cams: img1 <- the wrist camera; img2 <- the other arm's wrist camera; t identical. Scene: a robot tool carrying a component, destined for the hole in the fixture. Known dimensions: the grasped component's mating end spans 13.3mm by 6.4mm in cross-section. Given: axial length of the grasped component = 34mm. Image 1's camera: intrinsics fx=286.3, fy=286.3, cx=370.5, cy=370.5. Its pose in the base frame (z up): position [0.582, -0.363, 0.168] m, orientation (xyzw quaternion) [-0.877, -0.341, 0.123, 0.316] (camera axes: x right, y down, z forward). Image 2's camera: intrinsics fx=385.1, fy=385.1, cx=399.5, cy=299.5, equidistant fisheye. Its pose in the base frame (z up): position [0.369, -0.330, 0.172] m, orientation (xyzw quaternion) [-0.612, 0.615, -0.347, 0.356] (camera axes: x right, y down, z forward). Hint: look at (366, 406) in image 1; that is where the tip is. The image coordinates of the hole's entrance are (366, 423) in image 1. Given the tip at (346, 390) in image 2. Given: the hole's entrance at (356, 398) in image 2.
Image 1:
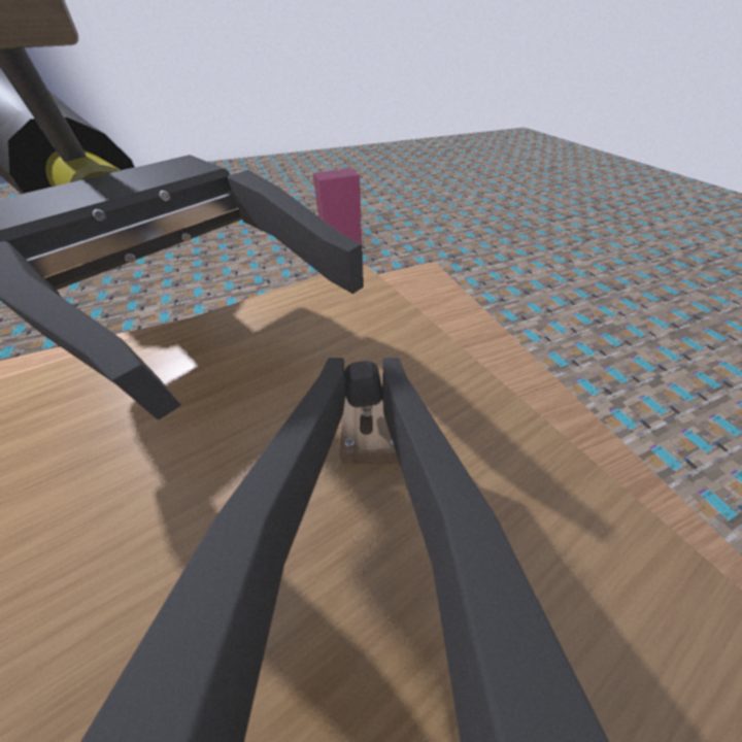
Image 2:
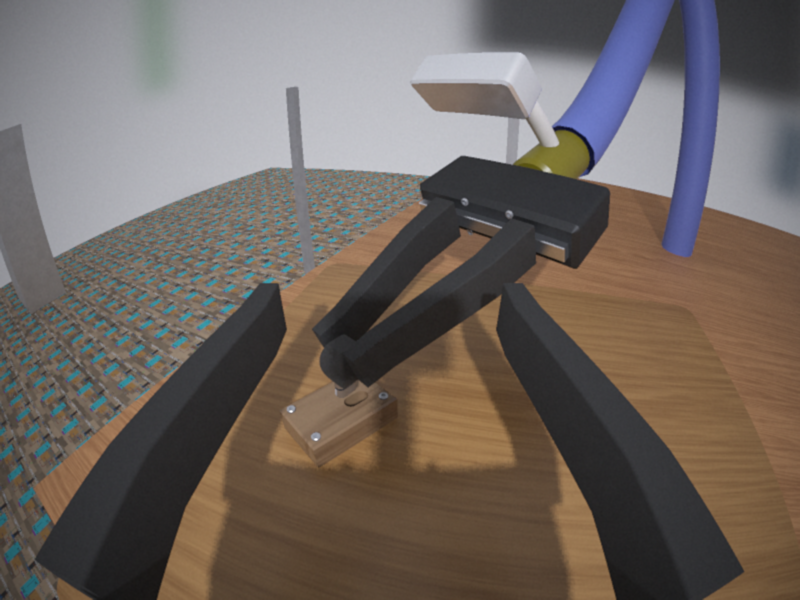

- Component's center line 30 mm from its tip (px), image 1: (361, 374)
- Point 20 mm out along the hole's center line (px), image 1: (365, 405)
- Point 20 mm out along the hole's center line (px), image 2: (352, 372)
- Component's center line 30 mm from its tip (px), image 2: (342, 349)
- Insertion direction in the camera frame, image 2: [0.01, 0.86, 0.51]
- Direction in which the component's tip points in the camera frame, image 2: [-0.03, 0.83, 0.55]
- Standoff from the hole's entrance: 9.4 mm
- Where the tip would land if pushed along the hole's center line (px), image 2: (348, 402)
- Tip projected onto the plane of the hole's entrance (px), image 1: (367, 415)
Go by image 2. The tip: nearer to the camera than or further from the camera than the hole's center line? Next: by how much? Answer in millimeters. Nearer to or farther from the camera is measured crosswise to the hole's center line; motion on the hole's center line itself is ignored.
Nearer, 2.6 mm
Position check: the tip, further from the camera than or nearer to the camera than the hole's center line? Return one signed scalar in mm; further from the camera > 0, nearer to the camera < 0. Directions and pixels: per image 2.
-2.6
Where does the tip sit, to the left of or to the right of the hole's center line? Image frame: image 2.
Left
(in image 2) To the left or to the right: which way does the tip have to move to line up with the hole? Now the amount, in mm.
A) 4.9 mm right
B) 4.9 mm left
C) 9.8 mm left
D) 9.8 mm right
A
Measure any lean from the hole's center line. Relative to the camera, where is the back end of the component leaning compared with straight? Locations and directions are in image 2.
Toward the camera
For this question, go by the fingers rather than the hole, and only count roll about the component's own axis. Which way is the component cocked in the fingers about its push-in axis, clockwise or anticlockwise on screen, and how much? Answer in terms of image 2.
anticlockwise, 7°
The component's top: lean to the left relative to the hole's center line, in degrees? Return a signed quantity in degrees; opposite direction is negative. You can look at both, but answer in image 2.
-2
